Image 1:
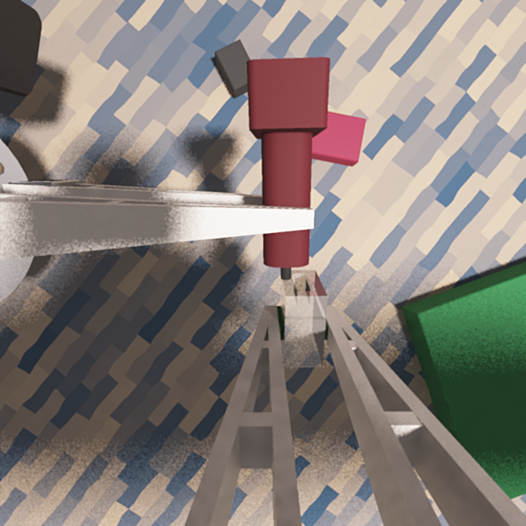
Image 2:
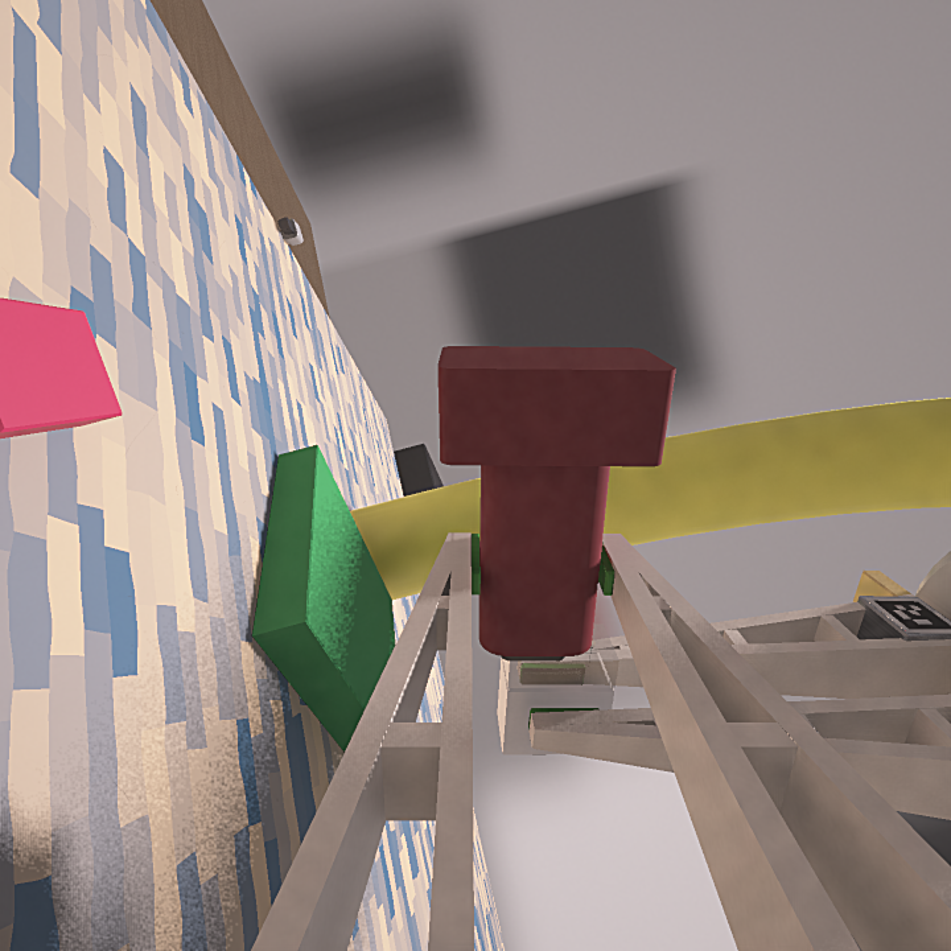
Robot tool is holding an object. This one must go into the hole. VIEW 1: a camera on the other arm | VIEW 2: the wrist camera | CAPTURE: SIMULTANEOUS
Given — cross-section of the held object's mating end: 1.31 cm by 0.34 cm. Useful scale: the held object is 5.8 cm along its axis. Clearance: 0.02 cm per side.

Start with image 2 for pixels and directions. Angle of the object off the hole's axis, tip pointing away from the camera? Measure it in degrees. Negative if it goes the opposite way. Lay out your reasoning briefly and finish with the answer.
Tip at (532, 655)
50 mm back along its center line: (547, 406)
If it were straight, that would be at (555, 405)
The difference has a component of 1.7 px nearer to the camera
At about 1.44 px/mm, that's 1.7 / 1.44 = 1.2 mm
Its rear end leans asin(1.2 / 50) = 1° that way, so its tip points further from the camera
=> 1
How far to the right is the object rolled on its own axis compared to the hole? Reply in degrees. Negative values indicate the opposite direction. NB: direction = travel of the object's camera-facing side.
-3
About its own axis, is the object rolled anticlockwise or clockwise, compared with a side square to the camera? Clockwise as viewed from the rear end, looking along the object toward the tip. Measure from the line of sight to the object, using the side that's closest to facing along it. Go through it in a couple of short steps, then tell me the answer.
Across its tip, its midline runs from (501, 655) to (563, 655)
Square to the camera, that would run from (501, 652) to (564, 658)
So it's rolled about 8° anticlockwise
=> Anticlockwise
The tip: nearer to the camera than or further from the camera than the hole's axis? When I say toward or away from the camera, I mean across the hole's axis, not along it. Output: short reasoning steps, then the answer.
Image 2: tip at (532, 655), hole at (559, 641)
Image 1: tip at (285, 273), hole at (302, 281)
Let g be the gap along the axis, d the offset away from image 2's camera, and s the offset to the right in image 2
s ≈ -4.9 mm
In image 2 it looks -3.3 mm out along the axis: 0.81 g + 0.59 d + 0.01 s = -3.3
In image 1 it looks -5.5 mm across the axis (right is positive): 1.0 d - 0.1 s = -5.5
Solving: g = 0.3 mm, d = -6.0 mm
=> Nearer
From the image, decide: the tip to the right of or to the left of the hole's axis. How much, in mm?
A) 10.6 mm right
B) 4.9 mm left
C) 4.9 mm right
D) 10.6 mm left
B
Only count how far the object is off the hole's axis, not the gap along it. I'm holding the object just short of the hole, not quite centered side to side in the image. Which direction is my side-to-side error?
Leftward.
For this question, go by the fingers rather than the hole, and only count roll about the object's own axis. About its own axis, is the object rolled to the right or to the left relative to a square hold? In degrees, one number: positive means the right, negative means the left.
0
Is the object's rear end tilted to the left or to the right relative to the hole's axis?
Left
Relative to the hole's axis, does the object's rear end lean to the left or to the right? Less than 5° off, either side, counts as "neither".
neither
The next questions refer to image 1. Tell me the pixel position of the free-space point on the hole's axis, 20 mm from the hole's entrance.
(304, 218)
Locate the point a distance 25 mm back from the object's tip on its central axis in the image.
(285, 197)
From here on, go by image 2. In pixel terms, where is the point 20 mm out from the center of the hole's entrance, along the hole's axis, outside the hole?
(568, 554)
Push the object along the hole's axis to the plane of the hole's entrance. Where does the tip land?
(532, 656)
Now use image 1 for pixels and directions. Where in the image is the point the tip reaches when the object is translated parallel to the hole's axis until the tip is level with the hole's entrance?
(285, 274)
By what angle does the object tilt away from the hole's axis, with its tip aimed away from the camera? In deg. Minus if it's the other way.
-2
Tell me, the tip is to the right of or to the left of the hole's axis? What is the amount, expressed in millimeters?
Left, 5.4 mm
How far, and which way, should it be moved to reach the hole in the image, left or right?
5.4 mm right
